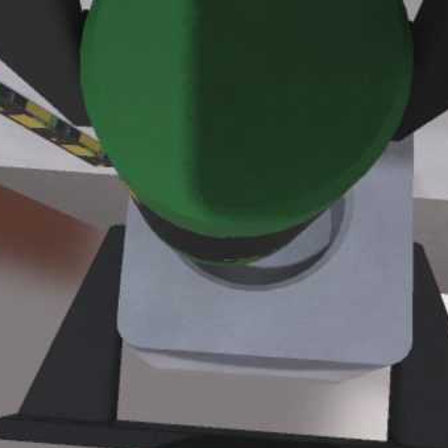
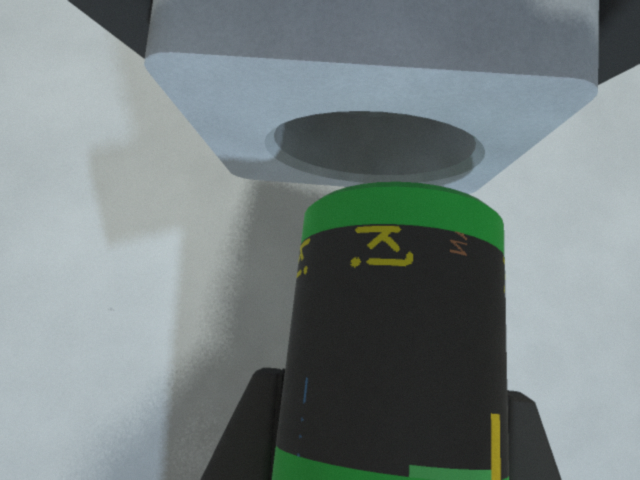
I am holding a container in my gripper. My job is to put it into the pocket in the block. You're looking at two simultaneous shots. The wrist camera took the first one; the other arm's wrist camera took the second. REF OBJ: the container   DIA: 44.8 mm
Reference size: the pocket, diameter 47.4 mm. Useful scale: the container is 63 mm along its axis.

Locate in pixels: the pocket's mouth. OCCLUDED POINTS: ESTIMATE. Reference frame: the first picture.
[254, 195]
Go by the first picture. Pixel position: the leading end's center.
[226, 172]
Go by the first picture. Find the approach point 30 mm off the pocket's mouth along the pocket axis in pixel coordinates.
[266, 140]
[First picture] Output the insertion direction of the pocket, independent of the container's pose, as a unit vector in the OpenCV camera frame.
[0.05, 0.19, 0.98]
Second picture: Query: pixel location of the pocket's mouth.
[371, 155]
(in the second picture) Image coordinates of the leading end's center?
[400, 219]
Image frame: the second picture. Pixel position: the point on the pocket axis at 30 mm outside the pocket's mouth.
[362, 280]
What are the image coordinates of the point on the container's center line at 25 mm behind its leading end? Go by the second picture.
[394, 327]
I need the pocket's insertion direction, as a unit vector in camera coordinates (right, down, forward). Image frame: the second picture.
[0.09, -0.99, 0.13]
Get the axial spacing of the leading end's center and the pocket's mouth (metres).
0.015
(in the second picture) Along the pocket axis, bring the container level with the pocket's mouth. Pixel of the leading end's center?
[404, 156]
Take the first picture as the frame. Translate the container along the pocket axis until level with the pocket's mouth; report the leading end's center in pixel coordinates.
[224, 196]
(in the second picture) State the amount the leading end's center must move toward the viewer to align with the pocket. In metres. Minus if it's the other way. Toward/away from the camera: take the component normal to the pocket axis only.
0.000
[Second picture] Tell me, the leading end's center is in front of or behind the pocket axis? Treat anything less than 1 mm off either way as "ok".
ok
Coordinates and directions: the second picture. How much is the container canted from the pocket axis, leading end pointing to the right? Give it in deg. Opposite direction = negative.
0
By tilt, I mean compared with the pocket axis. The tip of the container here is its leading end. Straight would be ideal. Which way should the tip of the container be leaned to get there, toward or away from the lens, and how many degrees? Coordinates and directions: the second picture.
Toward the lens, 10°
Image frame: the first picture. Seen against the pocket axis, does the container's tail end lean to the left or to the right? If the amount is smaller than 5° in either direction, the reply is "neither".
neither
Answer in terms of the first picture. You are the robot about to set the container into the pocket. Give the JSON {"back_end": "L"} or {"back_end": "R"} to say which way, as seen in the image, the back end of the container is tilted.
{"back_end": "R"}
